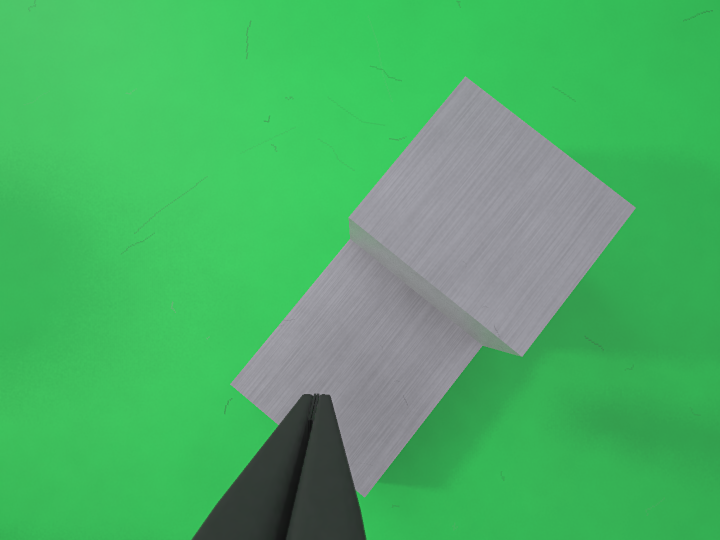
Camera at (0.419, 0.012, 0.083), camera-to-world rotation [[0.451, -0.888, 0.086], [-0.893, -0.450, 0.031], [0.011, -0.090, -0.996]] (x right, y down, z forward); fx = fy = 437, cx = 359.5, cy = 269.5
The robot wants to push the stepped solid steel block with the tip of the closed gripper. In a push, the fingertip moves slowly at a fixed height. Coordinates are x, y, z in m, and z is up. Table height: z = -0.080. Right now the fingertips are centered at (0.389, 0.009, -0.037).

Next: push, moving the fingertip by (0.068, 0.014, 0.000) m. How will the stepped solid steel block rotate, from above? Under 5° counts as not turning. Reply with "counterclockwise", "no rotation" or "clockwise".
clockwise

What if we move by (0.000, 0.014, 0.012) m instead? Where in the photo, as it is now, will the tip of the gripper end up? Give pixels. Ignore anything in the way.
(260, 402)

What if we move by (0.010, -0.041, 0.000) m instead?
(470, 453)

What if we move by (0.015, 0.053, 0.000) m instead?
(168, 277)

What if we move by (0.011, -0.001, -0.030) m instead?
(341, 367)
